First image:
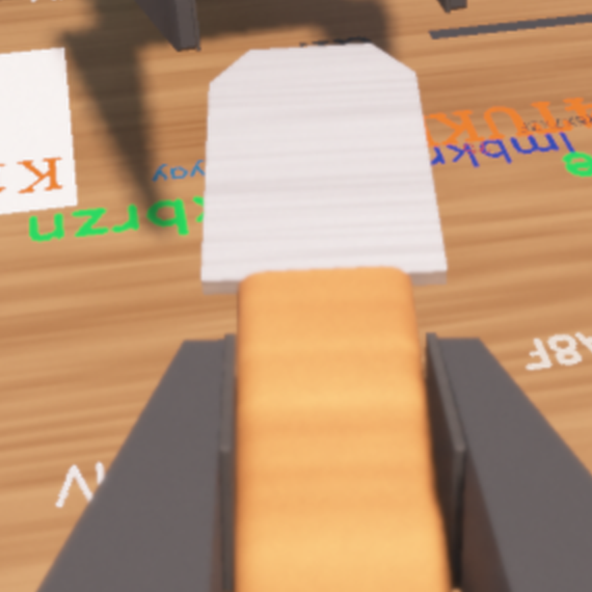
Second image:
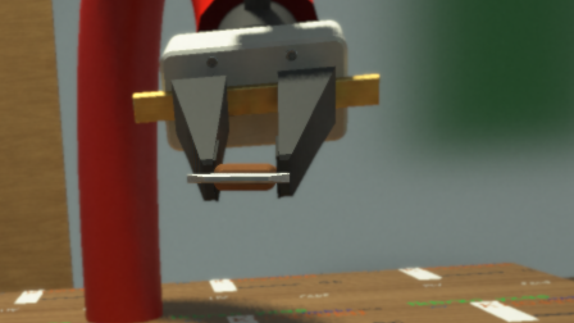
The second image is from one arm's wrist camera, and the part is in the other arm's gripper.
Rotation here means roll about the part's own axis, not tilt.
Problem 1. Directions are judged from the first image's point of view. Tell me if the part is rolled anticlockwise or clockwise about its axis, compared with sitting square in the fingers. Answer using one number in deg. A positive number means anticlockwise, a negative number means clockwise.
3
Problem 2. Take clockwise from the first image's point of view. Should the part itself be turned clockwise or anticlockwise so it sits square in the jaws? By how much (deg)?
clockwise, 3°
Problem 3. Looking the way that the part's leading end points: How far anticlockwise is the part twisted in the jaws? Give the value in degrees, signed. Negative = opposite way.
3
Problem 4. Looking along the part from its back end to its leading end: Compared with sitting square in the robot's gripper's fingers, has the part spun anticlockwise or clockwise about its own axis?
anticlockwise
